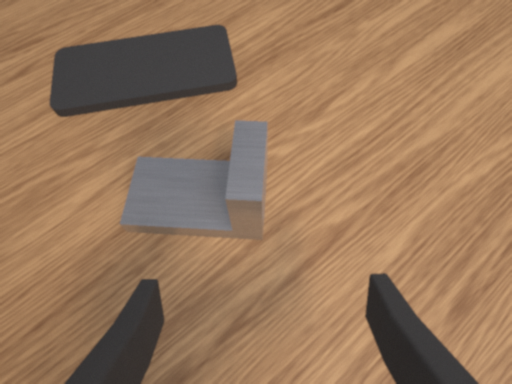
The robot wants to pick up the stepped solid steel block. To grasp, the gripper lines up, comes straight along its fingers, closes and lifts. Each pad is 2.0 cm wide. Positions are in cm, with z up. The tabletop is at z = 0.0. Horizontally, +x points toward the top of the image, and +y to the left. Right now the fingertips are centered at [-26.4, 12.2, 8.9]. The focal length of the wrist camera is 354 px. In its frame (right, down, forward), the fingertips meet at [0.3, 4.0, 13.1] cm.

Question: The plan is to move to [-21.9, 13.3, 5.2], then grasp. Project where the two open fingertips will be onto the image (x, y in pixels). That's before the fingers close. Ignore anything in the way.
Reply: [168, 227] and [313, 223]

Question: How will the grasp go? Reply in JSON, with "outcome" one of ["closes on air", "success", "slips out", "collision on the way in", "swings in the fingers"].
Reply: {"outcome": "closes on air"}

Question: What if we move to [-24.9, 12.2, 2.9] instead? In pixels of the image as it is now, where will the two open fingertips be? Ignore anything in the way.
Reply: [194, 293] and [334, 290]
